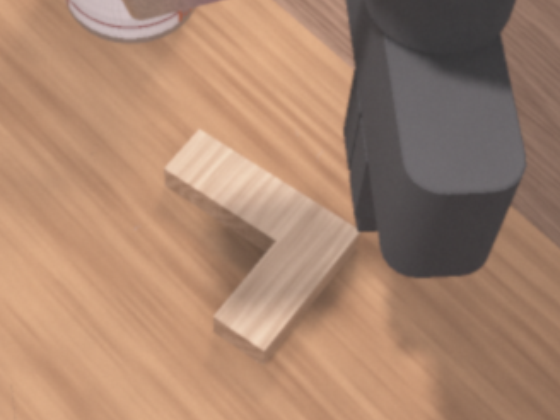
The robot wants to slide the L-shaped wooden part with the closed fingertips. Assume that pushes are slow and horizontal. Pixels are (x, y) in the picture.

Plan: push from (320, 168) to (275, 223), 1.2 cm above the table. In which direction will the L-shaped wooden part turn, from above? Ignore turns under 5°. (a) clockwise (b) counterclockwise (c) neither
c
